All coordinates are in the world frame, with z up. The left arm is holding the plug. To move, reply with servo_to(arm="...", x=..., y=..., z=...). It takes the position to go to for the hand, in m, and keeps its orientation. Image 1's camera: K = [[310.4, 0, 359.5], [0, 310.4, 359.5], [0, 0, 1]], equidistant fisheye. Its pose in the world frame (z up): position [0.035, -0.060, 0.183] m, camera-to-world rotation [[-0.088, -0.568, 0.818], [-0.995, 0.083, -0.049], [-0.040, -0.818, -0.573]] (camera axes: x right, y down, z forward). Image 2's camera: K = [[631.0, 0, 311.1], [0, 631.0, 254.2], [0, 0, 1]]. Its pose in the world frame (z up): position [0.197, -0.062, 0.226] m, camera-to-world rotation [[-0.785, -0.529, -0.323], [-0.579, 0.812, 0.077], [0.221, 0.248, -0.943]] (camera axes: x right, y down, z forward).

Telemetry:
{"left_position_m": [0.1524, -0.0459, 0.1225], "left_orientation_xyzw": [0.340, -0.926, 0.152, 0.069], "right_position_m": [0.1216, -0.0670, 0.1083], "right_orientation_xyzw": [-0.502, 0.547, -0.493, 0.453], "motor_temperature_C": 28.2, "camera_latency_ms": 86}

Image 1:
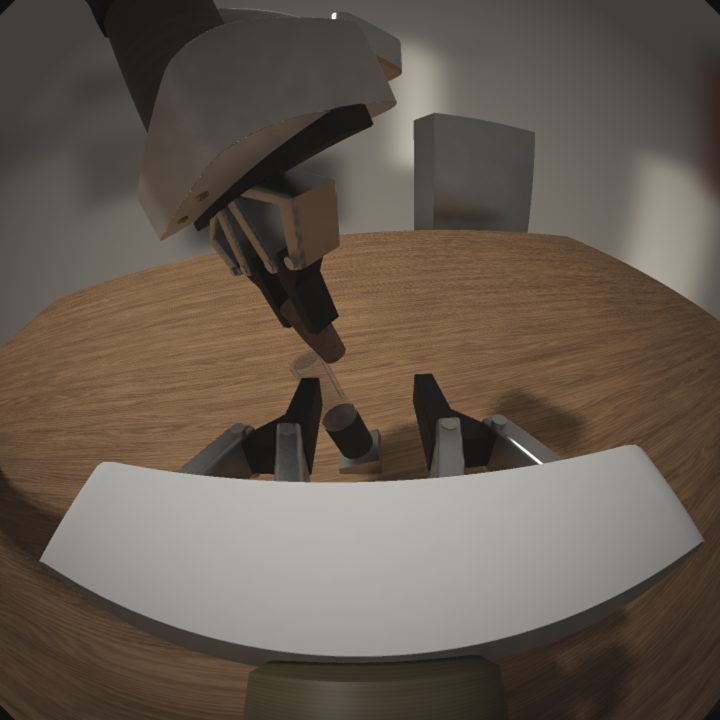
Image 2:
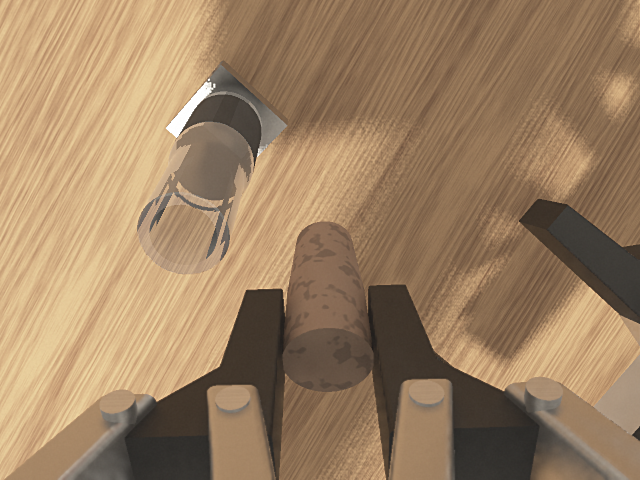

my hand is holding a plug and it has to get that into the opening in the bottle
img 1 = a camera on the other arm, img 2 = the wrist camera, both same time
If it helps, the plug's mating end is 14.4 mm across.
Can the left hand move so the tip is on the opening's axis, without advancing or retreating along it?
servo_to(arm="left", x=0.1749, y=-0.0255, z=0.1148)
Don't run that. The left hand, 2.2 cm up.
servo_to(arm="left", x=0.1524, y=-0.0459, z=0.1445)
